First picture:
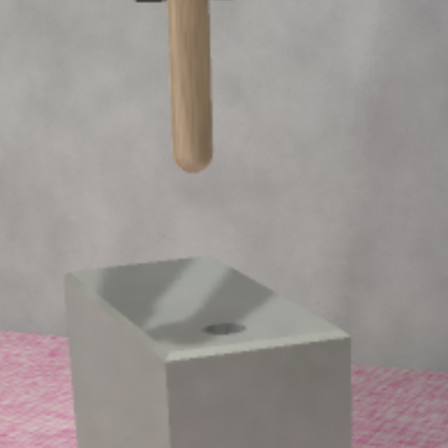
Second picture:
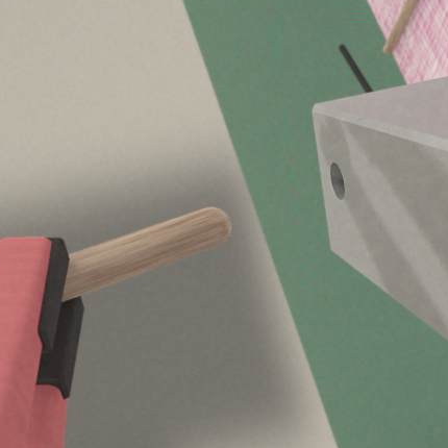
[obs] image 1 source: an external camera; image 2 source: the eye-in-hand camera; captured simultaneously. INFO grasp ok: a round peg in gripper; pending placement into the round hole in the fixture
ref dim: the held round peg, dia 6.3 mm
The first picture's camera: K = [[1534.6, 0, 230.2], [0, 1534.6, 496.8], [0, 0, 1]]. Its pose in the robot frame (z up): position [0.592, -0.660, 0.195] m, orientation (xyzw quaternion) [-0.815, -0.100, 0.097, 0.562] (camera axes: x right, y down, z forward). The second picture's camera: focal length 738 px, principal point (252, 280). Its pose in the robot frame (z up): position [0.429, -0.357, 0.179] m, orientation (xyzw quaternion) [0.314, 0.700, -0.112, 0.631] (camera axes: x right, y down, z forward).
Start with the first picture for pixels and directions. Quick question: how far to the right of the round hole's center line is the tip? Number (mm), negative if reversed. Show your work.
Tip at (193, 173), round hole at (224, 329)
Gap along the axis ≈ 22.4 mm
Pushed straight in, it lands at (200, 315)
Its miss has a component of 22.8 px to the left
Scale that way ≈ 6.39 px/mm
Offset = 22.8 / 6.39 = 3.6 mm
=> -3.6

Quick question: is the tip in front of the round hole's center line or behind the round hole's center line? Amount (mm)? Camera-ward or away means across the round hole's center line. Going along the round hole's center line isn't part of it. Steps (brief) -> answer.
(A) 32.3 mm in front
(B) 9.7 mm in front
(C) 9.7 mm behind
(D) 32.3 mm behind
The first picture: tip at (193, 173), round hole at (224, 329)
The second picture: tip at (228, 220), round hole at (337, 181)
Let g be the gap along the axis, d the offset away from the first picture's camera, and s the offset to the right in the first picture
s ≈ -3.6 mm
In the first picture it looks 24.1 mm out along the axis: 0.97 g + 0.25 d = 24.1
In the second picture it looks 2.2 mm across the axis (down is positive): 0.54 d + 0.84 s = 2.2
Solving: g = 22.4 mm, d = 9.7 mm
=> C

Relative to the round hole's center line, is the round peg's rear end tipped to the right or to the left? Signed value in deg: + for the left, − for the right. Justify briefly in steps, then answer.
Tip at (193, 173)
20 mm back along its center line: (189, 38)
If it were straight, that would be at (186, 38)
The difference has a component of 3.0 px to the right
At about 6.63 px/mm, that's 3.0 / 6.63 = 0.5 mm
Its rear end leans asin(0.5 / 20) = 1° that way, so its tip points to the left
=> -1

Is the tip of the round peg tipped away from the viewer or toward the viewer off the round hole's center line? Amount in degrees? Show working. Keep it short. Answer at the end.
If it were straight, the round peg would be seen about 81° from end-on
It's seen about 90° from end-on
Its rear end leans 90 - 81 = 9° away from the viewer, so its tip points toward the viewer
=> toward, 9°
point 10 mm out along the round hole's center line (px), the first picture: (221, 264)
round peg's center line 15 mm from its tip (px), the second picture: (140, 252)
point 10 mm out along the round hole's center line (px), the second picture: (284, 193)
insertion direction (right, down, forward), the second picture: [0.95, -0.24, 0.18]
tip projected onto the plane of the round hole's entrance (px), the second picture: (359, 190)
